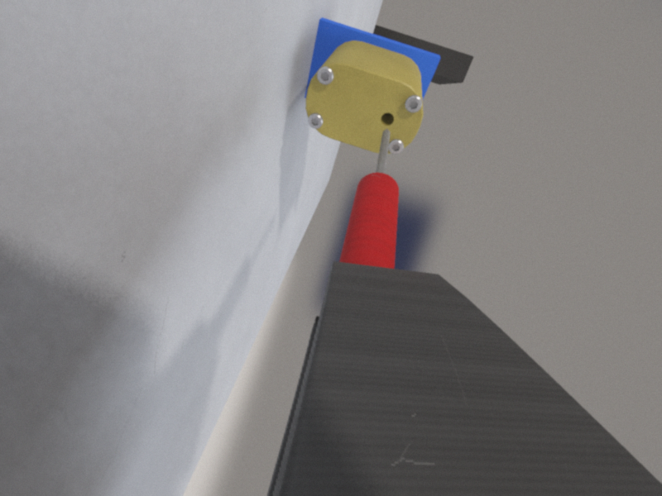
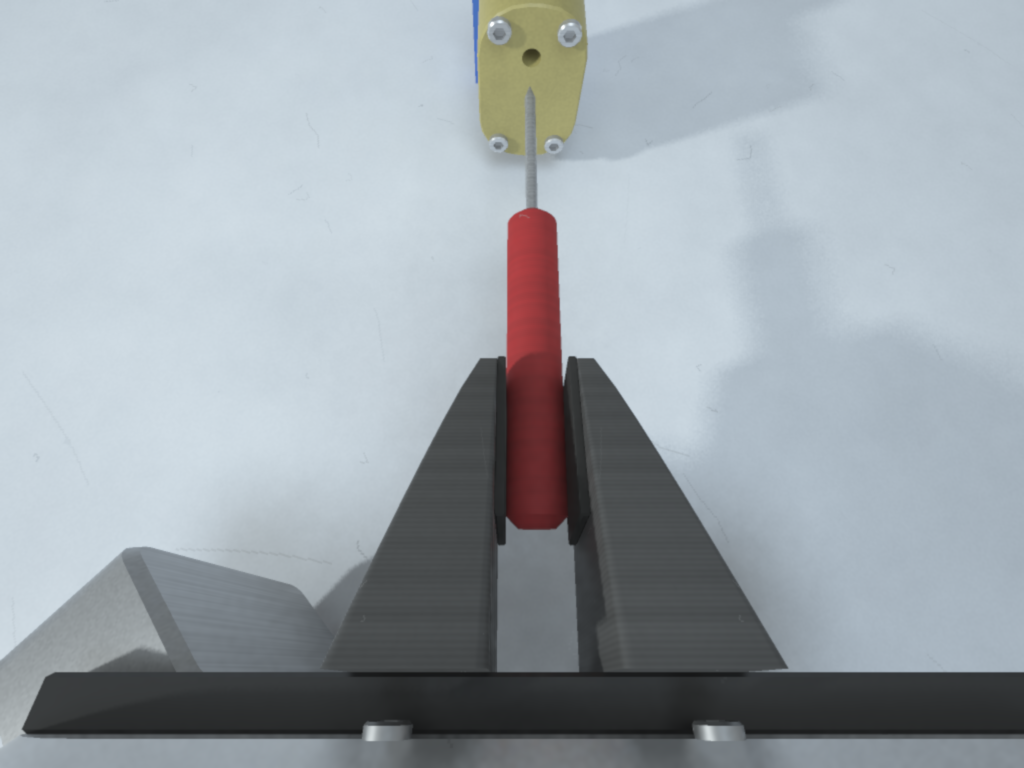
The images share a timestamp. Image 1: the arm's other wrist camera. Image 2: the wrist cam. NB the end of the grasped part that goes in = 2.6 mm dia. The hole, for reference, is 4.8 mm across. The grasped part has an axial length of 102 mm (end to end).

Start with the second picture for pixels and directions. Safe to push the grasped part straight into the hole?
Yes. It's lined up and straight, so slide it straight in.
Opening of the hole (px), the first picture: [387, 119]
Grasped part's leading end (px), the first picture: [386, 129]
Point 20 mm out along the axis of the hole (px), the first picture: [383, 142]
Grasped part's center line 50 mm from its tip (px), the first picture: [374, 212]
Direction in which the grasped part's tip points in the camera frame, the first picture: [0.19, -0.64, 0.75]
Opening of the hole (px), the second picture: [531, 58]
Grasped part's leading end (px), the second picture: [529, 87]
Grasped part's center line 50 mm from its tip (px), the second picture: [532, 263]
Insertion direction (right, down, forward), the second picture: [0.00, -0.94, 0.34]
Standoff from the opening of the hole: 10.3 mm
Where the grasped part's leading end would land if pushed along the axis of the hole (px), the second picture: [529, 56]
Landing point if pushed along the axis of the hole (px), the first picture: [388, 118]

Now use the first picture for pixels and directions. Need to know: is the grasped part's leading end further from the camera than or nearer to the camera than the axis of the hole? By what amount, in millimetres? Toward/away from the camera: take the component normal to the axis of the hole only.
Nearer, 0.5 mm
